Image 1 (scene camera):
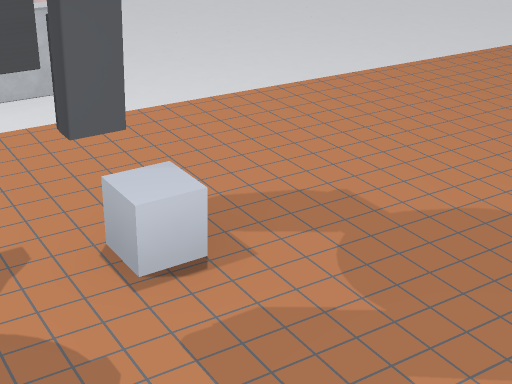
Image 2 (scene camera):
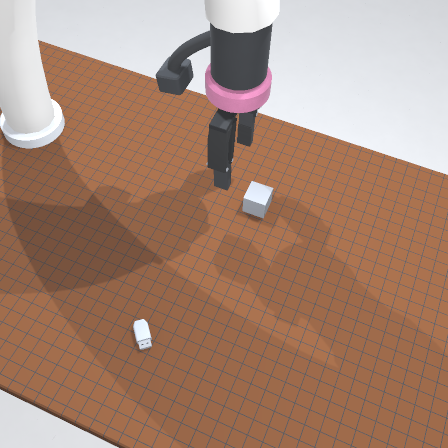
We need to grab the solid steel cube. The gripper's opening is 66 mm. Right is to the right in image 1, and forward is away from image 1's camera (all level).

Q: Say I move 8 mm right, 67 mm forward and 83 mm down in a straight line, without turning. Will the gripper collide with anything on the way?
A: Yes
